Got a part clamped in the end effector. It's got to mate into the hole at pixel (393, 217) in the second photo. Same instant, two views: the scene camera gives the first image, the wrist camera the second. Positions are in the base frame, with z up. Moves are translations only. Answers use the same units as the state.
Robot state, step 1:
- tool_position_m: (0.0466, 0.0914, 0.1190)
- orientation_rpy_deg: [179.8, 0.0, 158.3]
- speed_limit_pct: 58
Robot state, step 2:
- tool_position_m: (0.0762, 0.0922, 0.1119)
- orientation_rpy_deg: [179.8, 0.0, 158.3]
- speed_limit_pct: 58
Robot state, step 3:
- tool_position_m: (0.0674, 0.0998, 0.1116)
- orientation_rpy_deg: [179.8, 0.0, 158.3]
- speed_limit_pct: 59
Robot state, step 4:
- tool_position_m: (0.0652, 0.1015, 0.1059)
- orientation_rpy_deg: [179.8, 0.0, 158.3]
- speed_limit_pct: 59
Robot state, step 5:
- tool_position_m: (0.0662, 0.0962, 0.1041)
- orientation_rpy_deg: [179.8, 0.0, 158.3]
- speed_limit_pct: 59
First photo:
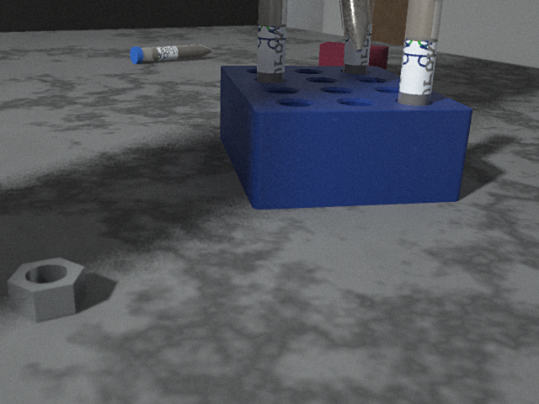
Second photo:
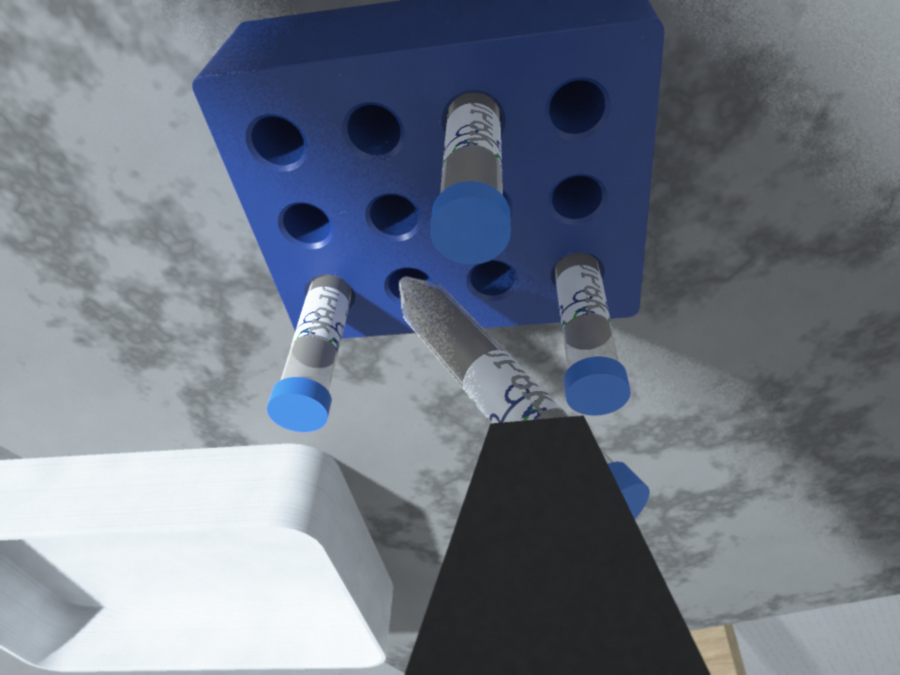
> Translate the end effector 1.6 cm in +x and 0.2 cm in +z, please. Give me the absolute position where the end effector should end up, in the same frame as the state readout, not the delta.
(0.0822, 0.0962, 0.1061)
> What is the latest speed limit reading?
59%
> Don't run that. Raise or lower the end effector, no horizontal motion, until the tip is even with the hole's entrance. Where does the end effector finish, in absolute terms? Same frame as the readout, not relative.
(0.0662, 0.0962, 0.0887)
